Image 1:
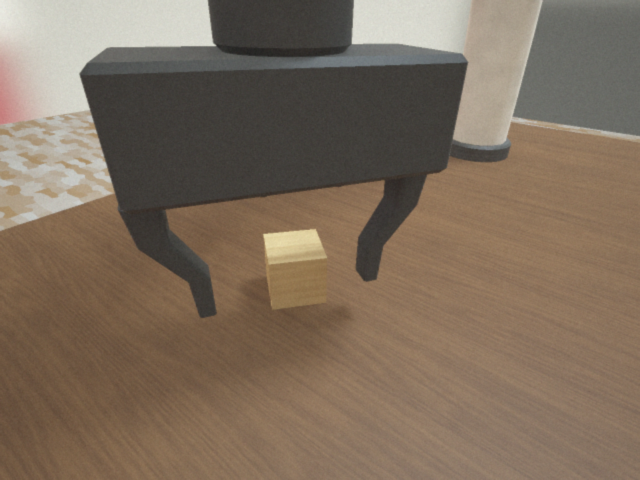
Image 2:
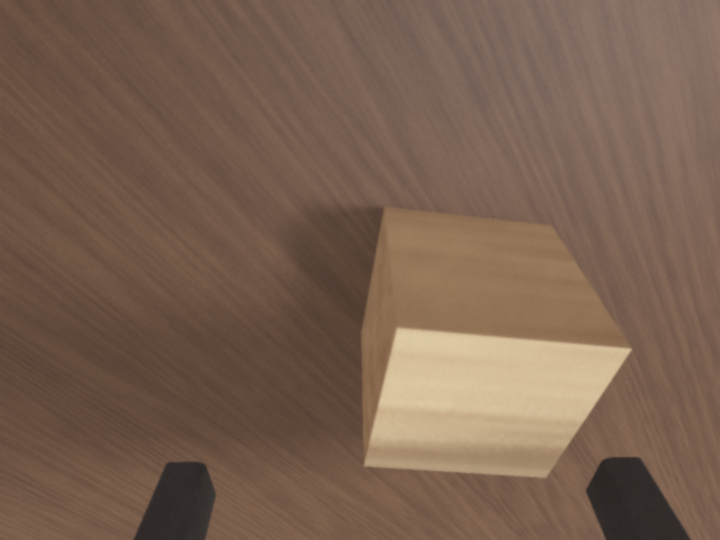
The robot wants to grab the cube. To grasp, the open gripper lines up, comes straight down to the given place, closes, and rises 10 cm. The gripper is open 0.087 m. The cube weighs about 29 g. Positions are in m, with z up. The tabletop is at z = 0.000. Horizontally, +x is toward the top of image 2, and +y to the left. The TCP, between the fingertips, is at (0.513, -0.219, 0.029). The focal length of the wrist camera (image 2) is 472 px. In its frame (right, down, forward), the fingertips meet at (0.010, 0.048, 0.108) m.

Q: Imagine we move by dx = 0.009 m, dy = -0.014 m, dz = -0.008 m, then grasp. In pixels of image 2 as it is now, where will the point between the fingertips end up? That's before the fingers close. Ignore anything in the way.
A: (464, 424)

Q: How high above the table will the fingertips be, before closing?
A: 0.021 m

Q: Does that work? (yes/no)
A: no
